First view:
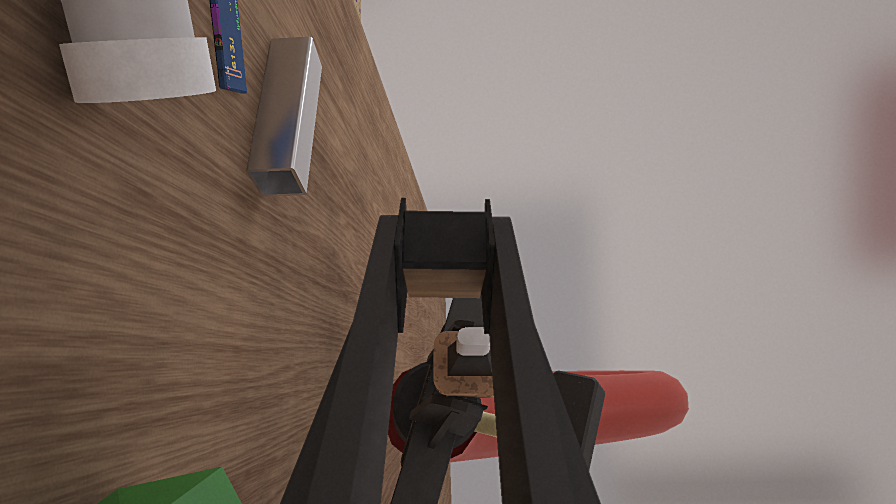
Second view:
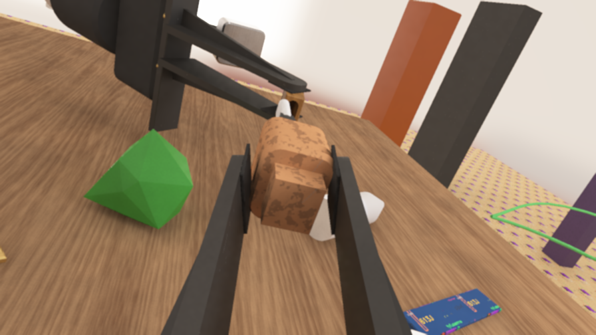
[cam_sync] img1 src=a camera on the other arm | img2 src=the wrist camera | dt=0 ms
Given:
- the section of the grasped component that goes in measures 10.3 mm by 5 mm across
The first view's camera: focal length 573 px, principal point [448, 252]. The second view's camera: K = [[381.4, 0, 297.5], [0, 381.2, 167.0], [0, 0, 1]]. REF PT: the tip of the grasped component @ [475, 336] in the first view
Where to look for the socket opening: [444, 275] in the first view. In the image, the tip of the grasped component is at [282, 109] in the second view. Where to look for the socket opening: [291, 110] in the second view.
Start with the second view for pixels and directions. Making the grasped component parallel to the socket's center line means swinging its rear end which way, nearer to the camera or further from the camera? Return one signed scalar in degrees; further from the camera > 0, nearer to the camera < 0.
0.4
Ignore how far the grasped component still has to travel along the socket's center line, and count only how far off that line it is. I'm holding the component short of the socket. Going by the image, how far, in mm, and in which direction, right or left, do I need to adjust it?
5 mm, right
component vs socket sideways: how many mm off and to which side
5 mm, left
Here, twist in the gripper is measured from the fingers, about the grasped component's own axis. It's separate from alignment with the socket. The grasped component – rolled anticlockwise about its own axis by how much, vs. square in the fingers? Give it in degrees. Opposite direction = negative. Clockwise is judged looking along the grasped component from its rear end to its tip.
-16.2
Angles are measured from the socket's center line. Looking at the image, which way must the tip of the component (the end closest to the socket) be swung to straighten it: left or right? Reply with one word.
right
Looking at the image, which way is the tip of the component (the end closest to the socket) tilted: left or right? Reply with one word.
left
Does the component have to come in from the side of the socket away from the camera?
No
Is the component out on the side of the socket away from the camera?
No
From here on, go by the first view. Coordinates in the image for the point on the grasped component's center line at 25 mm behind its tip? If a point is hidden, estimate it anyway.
[472, 349]
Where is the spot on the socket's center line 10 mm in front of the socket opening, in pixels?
[444, 288]
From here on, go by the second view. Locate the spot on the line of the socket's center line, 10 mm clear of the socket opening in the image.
[291, 116]
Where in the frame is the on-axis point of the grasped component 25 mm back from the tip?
[284, 127]
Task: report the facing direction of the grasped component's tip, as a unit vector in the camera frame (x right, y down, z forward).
[-0.07, -0.45, 0.89]
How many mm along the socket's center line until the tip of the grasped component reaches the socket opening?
30 mm
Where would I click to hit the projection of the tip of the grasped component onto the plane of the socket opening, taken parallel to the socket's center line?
[282, 91]
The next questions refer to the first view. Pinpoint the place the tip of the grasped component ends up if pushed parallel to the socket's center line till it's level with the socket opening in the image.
[482, 309]
